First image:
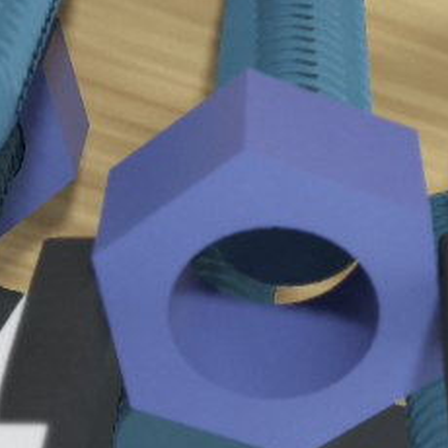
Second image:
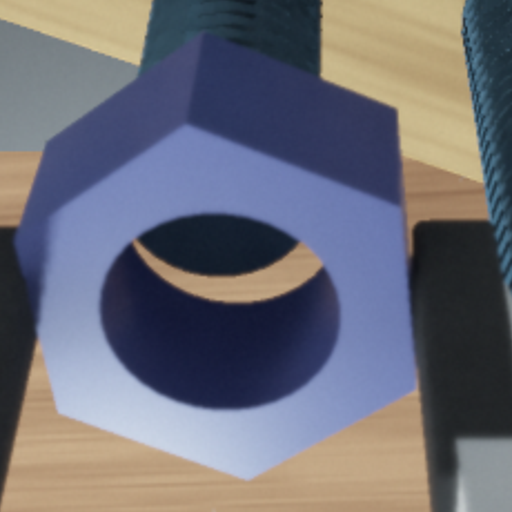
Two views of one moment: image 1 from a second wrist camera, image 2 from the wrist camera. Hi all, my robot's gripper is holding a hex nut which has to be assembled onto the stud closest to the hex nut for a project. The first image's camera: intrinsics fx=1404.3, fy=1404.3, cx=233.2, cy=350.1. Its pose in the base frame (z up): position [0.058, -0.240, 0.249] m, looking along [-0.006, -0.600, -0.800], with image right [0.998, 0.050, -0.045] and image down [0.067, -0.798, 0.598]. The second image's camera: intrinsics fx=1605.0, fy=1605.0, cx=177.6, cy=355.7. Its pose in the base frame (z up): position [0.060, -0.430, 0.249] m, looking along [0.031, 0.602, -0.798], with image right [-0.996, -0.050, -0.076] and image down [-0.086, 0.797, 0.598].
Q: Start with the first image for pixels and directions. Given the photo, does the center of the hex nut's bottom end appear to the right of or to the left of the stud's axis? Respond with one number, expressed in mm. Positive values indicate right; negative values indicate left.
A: -2.0
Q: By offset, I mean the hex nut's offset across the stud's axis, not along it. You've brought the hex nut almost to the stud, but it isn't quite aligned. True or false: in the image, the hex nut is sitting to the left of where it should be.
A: True
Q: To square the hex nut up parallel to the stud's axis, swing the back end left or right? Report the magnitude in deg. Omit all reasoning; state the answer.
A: Left, 1.1 degrees
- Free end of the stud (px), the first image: (289, 216)
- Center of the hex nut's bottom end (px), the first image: (273, 224)
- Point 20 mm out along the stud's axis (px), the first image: (287, 304)
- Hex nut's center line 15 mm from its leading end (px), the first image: (273, 290)
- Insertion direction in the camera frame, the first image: [0.04, -0.60, 0.80]
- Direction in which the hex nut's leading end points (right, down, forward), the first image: [0.03, -0.60, 0.80]
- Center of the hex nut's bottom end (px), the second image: (232, 211)
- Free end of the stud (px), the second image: (216, 196)
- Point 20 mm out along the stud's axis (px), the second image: (205, 296)
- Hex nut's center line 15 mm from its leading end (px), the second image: (223, 286)
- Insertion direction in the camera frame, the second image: [0.08, -0.60, 0.80]
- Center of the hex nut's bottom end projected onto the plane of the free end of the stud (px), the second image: (234, 199)
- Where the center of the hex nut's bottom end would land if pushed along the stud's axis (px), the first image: (274, 214)
